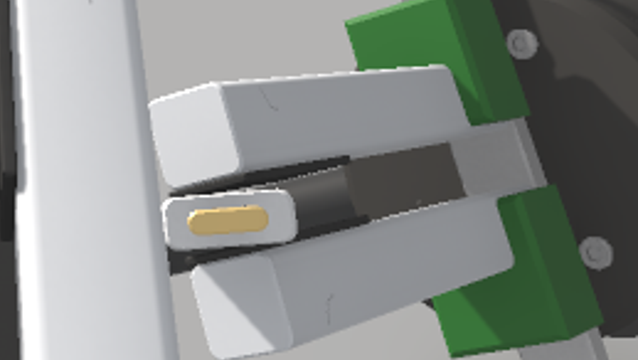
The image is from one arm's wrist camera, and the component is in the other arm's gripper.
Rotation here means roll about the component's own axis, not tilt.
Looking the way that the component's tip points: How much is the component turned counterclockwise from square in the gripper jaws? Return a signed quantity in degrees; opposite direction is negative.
8
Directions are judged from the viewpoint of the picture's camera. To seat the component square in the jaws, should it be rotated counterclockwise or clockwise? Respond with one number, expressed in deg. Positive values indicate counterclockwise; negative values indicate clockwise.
8
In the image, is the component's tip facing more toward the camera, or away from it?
Toward
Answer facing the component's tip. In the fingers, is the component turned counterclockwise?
No
